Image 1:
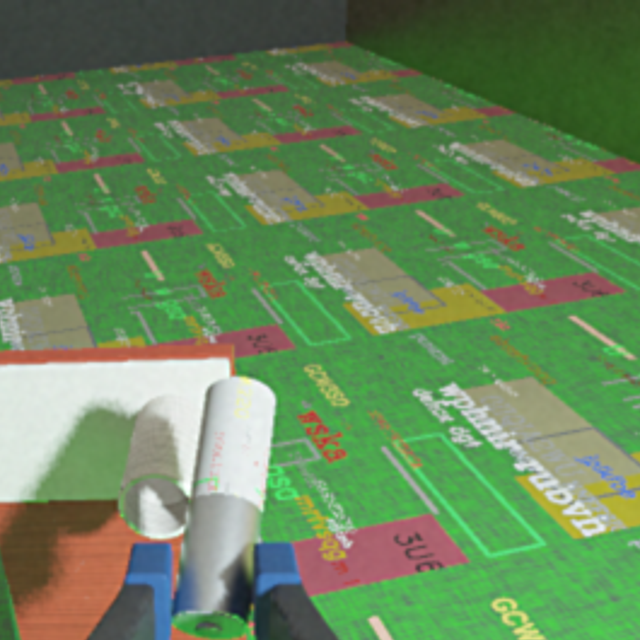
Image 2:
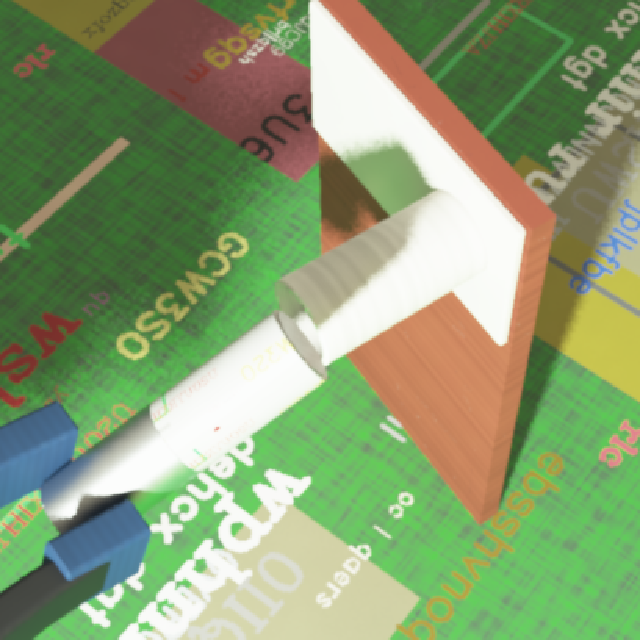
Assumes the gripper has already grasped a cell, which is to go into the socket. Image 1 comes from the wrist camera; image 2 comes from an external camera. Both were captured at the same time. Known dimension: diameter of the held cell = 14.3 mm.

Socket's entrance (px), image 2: (299,323)
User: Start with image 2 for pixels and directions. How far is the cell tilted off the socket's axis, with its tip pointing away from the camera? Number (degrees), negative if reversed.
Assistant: -27
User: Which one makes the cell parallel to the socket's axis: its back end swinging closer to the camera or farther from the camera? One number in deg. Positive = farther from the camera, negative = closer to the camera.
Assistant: -27
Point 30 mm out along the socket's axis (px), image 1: (144,587)
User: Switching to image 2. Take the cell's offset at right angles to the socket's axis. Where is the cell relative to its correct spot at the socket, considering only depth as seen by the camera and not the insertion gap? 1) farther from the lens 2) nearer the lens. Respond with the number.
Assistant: 2
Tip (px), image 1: (239,397)
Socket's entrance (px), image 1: (157,507)
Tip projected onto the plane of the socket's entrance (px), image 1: (241,370)
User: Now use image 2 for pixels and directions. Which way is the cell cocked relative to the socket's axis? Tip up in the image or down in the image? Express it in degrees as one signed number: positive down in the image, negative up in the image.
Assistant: -6
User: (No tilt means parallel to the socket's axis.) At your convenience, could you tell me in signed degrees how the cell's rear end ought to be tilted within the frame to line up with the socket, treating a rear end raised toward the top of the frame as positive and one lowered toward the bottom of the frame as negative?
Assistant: +6°
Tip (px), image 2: (302,343)
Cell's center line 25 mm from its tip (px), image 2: (183,431)
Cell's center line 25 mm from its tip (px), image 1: (225,505)
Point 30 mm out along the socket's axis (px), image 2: (164,402)
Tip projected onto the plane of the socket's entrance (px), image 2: (363,307)
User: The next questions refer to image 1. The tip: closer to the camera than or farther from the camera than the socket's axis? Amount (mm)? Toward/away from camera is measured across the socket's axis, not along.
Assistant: 37.6 mm closer
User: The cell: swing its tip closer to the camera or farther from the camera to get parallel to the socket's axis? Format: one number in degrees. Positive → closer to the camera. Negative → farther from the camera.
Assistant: -27
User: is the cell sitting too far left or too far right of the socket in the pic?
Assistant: too far right
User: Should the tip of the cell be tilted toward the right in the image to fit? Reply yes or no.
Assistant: no
